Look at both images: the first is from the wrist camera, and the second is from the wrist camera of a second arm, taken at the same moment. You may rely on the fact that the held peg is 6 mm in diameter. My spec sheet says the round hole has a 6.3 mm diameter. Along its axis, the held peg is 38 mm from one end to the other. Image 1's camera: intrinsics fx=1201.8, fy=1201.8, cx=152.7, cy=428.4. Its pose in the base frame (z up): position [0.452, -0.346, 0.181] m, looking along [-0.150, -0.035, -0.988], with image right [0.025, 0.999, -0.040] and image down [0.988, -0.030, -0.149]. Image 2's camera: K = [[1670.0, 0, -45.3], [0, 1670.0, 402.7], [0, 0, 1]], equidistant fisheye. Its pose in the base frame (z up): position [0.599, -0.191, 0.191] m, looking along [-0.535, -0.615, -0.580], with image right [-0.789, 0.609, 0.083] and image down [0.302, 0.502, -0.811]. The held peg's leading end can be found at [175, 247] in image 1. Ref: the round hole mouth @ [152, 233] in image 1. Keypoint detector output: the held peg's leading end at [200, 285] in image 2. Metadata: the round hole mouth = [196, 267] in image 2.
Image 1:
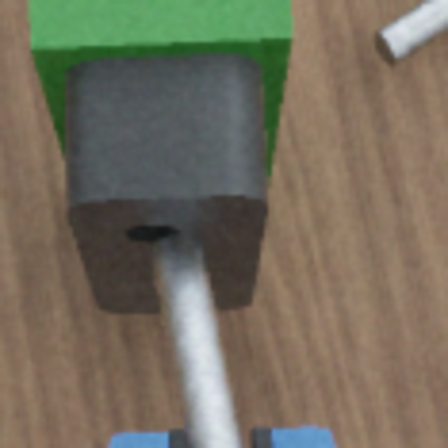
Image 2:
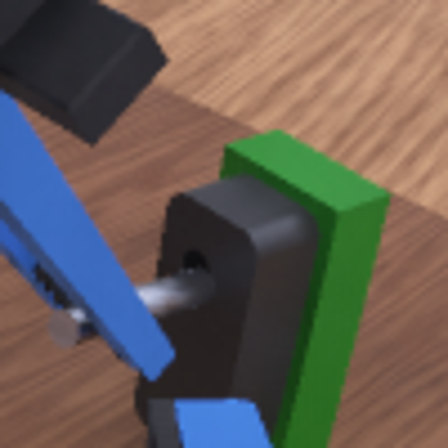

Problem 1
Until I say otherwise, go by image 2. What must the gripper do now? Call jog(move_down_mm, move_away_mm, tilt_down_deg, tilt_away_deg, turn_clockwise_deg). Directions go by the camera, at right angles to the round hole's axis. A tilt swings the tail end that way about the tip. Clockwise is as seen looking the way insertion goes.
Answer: jog(-3.0, 0.7, 2, 13, 0)
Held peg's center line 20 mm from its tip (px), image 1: [208, 409]
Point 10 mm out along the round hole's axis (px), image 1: [154, 320]
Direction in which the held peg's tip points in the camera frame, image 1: [-0.17, -0.93, 0.32]
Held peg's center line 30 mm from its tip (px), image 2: [94, 319]
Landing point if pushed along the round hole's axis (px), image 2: [205, 283]
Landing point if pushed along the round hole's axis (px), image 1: [175, 237]

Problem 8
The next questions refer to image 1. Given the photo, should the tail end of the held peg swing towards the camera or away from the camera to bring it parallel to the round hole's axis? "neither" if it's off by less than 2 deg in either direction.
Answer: Away

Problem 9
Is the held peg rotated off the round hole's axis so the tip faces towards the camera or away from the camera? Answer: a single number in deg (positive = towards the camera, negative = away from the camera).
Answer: -10.3
